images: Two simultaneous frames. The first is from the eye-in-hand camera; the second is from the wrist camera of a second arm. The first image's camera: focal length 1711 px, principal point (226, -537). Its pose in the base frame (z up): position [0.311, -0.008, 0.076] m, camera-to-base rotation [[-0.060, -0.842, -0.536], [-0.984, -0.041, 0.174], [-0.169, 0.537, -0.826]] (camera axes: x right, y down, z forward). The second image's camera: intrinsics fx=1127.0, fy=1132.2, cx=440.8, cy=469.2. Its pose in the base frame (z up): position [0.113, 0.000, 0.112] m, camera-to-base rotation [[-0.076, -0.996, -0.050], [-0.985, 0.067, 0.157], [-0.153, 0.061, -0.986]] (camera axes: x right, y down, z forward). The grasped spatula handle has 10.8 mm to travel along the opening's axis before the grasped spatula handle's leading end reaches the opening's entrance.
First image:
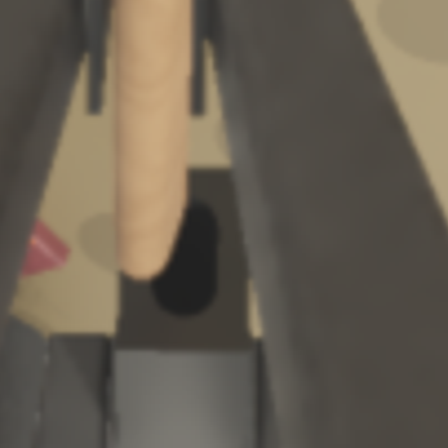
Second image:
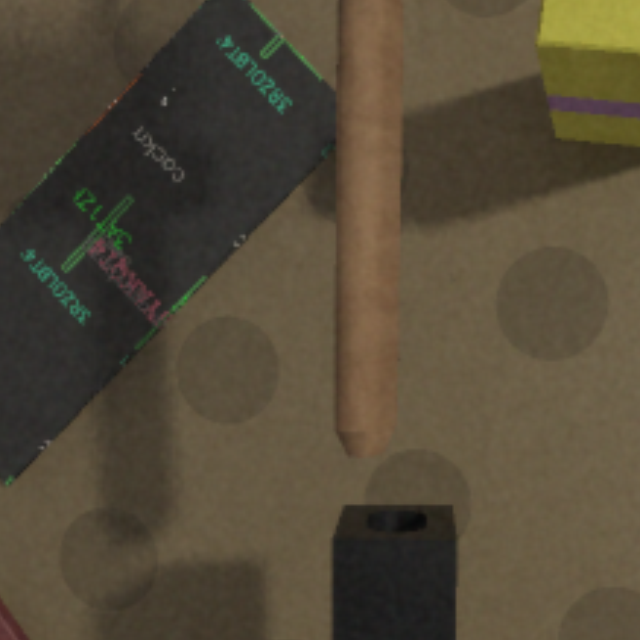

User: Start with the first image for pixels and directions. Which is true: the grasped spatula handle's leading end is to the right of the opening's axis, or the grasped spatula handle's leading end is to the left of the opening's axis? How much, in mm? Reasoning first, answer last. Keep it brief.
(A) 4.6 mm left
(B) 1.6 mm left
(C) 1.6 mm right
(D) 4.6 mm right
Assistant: Leading end at (150, 238), opening at (185, 255)
Gap along the axis ≈ 10.8 mm
Pushed straight in, it lands at (150, 278)
Its miss has a component of 34.4 px left
Scale that way ≈ 7.43 px/mm
Offset = 34.4 / 7.43 = 4.6 mm
Answer: A
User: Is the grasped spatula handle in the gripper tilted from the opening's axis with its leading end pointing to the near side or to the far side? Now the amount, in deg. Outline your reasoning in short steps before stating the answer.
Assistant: Leading end at (150, 238)
30 mm back along its center line: (152, 112)
If it were straight, that would be at (150, 114)
The difference has a component of 1.8 px to the far side
At about 7.77 px/mm, that's 1.8 / 7.77 = 0.2 mm
Its back end leans asin(0.2 / 30) = 0° that way
Answer: 0 deg
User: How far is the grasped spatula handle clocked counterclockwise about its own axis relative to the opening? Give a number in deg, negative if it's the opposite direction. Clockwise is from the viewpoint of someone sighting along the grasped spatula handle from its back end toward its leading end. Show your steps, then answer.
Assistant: Across its leading end, its midline runs from (135, 234) to (165, 243)
Matched to the opening, that would run from (134, 238) to (166, 238)
So it's rolled about 16° clockwise
Answer: -16
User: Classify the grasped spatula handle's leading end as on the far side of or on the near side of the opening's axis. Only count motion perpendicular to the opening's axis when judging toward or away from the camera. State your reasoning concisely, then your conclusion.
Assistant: The first image: leading end at (150, 238), opening at (185, 255)
The second image: leading end at (366, 453), opening at (396, 520)
Let g be the gap along the axis, d the offset away from the first image's camera, and s the offset to the right in the first image
s ≈ -4.6 mm
In the first image it looks 1.9 mm out along the axis: 0.44 g + 0.9 d + 0.02 s = 1.9
In the second image it looks 9.9 mm out along the axis: 0.98 g + 0.21 d = 9.9
Solving: g = 10.8 mm, d = -3.0 mm
Answer: near side
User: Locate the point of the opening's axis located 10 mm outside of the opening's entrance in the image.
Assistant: (186, 218)
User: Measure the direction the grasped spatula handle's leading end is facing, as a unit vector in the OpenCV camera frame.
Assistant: [-0.04, 0.78, 0.62]
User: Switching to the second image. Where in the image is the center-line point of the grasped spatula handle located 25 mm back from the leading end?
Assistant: (368, 282)
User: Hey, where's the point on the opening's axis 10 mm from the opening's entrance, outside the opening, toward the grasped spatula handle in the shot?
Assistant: (397, 455)
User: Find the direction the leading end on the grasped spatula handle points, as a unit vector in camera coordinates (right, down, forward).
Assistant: [-0.02, 0.99, 0.15]
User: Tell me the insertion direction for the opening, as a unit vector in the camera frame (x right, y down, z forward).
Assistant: [-0.01, 0.99, 0.16]
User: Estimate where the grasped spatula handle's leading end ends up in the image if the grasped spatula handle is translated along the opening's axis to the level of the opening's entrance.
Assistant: (365, 524)
